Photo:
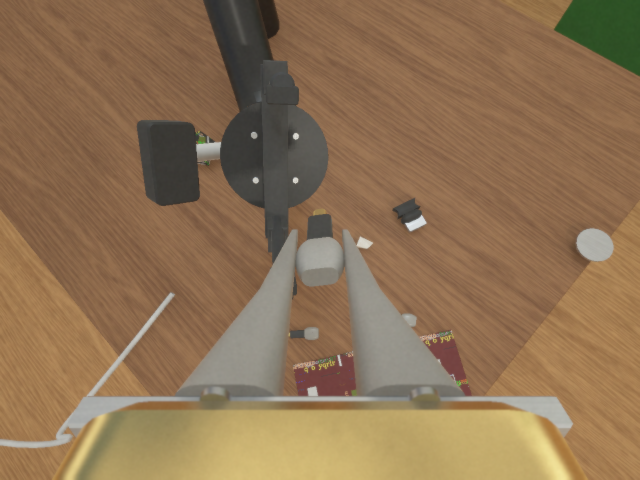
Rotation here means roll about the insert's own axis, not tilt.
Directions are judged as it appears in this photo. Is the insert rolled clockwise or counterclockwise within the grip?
counterclockwise
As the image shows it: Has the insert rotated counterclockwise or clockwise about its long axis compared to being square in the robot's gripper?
counterclockwise
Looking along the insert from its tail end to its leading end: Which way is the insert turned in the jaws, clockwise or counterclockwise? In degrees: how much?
8° counterclockwise
